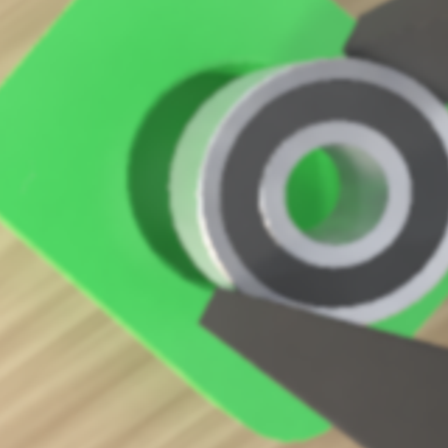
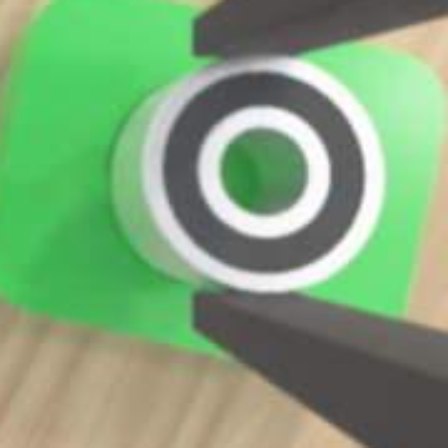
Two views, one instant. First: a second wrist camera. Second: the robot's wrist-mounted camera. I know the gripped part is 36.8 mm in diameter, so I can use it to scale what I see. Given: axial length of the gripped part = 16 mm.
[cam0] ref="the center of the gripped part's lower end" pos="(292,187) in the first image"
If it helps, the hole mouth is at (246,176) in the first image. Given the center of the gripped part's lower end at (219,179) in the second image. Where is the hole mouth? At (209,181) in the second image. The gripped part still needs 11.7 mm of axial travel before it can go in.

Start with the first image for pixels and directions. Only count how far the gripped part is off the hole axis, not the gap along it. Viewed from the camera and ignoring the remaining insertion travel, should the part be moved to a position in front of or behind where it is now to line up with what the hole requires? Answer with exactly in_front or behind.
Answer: in_front
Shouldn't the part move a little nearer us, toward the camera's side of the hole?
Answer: Yes
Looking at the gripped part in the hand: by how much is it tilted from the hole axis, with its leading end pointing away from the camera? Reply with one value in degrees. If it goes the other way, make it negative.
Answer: 2
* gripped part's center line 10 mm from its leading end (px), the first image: (318,191)
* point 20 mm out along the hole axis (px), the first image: (296,176)
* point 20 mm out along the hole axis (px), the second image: (260,180)
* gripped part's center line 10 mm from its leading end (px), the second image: (245,175)
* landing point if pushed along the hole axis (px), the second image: (192,180)
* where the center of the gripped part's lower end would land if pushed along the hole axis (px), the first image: (263,186)
